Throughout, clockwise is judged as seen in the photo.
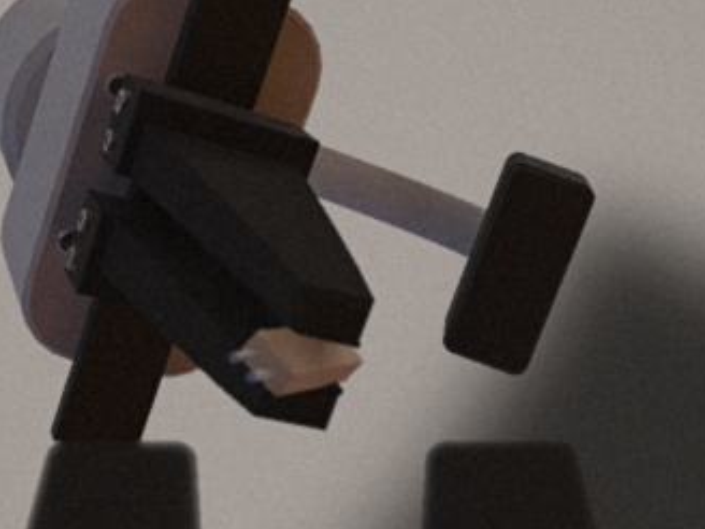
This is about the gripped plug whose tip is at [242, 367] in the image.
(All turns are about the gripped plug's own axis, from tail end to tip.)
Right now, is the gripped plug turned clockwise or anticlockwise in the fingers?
Clockwise
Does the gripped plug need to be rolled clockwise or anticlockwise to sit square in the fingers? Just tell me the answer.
Anticlockwise
